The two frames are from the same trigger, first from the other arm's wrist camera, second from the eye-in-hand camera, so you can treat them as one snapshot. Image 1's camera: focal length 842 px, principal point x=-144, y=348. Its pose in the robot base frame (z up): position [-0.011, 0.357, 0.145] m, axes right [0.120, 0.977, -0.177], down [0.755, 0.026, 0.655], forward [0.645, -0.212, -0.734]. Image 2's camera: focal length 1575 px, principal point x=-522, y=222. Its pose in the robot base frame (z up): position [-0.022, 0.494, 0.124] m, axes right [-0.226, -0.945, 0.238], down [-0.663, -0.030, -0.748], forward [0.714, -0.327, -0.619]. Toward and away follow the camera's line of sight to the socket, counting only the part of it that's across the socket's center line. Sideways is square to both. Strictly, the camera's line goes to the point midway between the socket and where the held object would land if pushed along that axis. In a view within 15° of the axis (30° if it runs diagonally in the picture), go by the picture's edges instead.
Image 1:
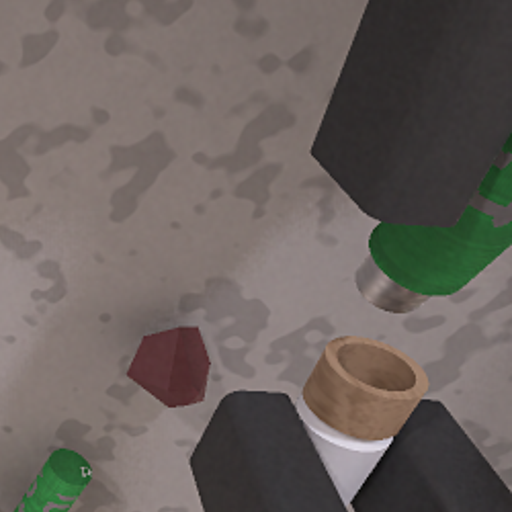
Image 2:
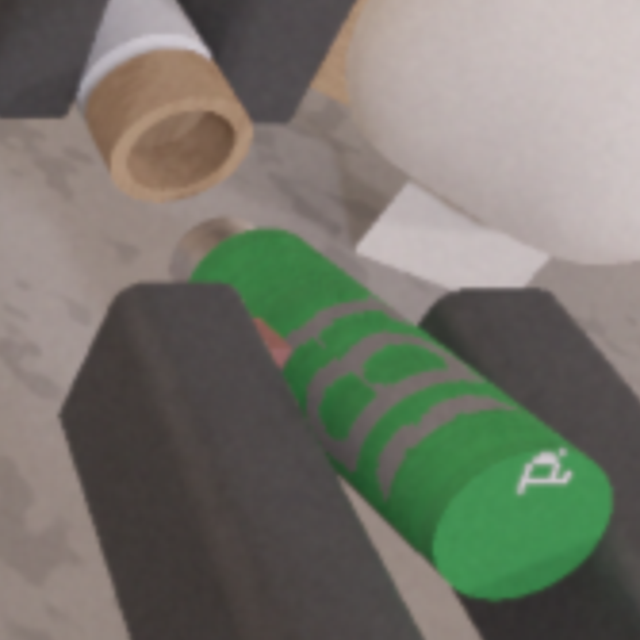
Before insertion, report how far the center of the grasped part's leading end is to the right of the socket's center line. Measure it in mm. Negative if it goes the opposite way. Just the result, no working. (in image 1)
-3.2
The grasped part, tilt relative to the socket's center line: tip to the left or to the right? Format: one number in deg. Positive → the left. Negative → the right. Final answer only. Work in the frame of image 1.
+11
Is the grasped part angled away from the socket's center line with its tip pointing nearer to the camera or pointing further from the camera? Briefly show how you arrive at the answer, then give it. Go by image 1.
If it were straight, the grasped part would be seen about 63° from end-on
It's seen about 49° from end-on
Its rear end leans 63 - 49 = 14° nearer to the camera, so its tip points further from the camera
=> Further
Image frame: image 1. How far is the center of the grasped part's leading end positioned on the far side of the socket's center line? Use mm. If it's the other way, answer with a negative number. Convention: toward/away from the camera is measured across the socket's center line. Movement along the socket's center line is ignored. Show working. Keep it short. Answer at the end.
Image 1: tip at x=387, y=286, socket at x=376, y=366
Image 2: tip at x=214, y=258, socket at x=180, y=151
Let g be the gap along the axis, d the offset away from image 1's camera, and s the offset to the right in image 1
s ≈ -3.2 mm
In image 1 it looks 8.7 mm out along the axis: 0.85 g + 0.52 d + 0.01 s = 8.7
In image 2 it looks -1.7 mm across the axis (right is positive): -0.99 d - 0.17 s = -1.7
Solving: g = 8.9 mm, d = 2.3 mm
=> +2.3
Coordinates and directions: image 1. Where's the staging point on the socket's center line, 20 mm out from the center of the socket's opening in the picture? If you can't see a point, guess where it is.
x=465, y=221
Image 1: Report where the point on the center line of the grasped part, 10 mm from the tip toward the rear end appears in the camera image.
x=443, y=231
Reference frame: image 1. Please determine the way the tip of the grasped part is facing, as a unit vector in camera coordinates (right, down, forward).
[-0.05, 0.52, 0.85]
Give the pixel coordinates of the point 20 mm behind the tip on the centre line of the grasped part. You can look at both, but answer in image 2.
x=357, y=383
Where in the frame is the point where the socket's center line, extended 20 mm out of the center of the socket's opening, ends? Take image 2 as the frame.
x=279, y=325
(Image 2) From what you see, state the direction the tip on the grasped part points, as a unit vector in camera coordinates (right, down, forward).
[-0.07, -0.41, 0.91]
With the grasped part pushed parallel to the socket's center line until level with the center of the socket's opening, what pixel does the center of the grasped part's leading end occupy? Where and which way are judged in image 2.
x=175, y=186
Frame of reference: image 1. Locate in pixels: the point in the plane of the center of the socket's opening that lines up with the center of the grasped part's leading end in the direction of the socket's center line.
x=353, y=345
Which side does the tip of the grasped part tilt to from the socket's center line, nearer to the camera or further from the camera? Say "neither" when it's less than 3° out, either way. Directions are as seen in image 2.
Further
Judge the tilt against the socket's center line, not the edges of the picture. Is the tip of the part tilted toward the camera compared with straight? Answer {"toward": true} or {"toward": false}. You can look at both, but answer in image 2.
{"toward": false}
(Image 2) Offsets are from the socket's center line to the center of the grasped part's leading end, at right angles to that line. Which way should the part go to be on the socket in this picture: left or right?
right
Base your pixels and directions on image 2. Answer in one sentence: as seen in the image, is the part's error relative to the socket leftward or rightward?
Its error is leftward.
